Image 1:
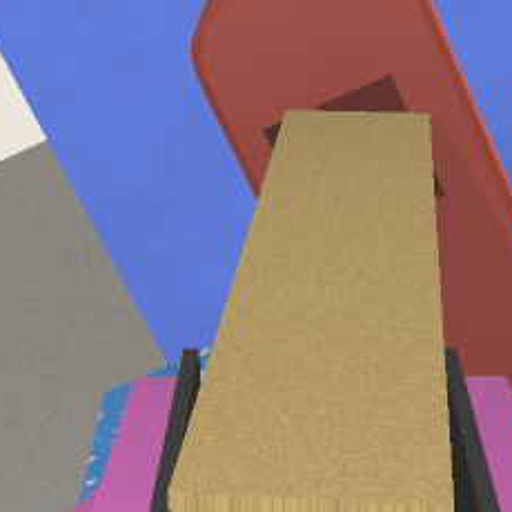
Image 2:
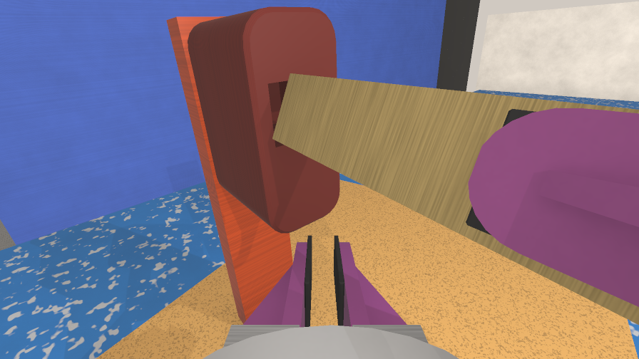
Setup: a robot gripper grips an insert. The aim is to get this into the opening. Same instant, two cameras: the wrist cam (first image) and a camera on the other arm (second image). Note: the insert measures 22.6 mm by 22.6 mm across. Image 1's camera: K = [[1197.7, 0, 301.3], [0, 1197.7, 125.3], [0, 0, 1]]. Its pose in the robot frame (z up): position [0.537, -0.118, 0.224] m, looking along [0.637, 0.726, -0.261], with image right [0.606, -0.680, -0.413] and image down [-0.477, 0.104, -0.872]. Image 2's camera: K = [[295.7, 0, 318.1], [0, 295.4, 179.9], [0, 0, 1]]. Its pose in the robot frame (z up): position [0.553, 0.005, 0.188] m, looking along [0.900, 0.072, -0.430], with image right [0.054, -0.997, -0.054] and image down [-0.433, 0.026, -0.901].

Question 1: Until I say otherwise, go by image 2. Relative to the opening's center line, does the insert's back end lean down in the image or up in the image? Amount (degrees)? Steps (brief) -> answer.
Tip at [307, 115]
50 mm back along its center line: [420, 149]
If it were straight, that would be at [431, 145]
The difference has a component of 6.0 px down in the image
At about 4.3 px/mm, that's 6.0 / 4.3 = 1.4 mm
Its back end leans asin(1.4 / 50) = 2° that way, so its tip points up in the image
=> down, 2°
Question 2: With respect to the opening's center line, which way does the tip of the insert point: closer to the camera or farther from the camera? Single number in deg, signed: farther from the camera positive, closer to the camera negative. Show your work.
Tip at [307, 115]
50 mm back along its center line: [420, 149]
If it were straight, that would be at [431, 145]
The difference has a component of 9.1 px closer to the camera
At about 2.19 px/mm, that's 9.1 / 2.19 = 4.2 mm
Its back end leans asin(4.2 / 50) = 5° that way, so its tip points farther from the camera
=> 5
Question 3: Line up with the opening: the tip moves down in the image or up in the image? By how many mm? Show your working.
Tip at [307, 115], opening at [298, 111]
Gap along the axis ≈ 6.3 mm
Pushed straight in, it lands at [297, 112]
Its miss has a component of 1.4 px down in the image
Scale that way ≈ 2.7 px/mm
Offset = 1.4 / 2.7 = 0.5 mm
=> up, 0.5 mm
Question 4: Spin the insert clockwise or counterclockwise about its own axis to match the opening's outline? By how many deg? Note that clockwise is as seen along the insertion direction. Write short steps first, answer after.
Across its tip, its midline runs from [299, 145] to [316, 84]
Matched to the opening, that would run from [309, 144] to [305, 82]
So it's rolled about 24° clockwise
=> counterclockwise, 24°
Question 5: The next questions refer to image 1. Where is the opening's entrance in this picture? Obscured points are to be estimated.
[354, 163]
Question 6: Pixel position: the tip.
[356, 178]
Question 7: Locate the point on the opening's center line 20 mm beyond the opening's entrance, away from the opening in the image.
[360, 205]
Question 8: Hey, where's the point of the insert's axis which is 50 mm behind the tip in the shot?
[340, 327]
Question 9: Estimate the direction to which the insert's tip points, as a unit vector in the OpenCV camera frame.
[0.08, -0.32, 0.94]
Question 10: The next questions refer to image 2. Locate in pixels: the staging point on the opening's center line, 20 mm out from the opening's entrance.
[333, 119]
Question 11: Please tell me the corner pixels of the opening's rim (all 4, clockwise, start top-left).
[267, 83], [320, 75], [323, 134], [275, 147]
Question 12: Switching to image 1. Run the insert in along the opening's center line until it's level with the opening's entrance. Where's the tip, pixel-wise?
[354, 166]
